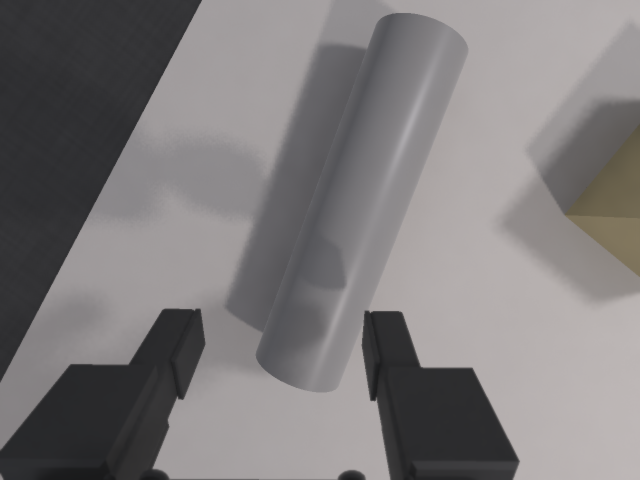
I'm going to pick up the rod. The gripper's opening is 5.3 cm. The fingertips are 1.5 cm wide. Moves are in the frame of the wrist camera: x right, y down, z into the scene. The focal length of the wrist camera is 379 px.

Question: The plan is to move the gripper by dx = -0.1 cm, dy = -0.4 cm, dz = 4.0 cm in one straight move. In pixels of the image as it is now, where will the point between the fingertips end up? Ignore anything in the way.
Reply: (291, 297)

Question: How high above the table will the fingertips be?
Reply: 2.7 cm

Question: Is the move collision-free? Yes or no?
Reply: No

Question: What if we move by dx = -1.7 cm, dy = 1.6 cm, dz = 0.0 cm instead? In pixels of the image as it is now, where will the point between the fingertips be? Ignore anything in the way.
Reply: (231, 373)

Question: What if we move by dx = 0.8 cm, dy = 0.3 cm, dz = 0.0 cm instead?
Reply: (306, 335)

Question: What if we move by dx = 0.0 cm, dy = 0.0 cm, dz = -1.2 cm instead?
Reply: (279, 336)
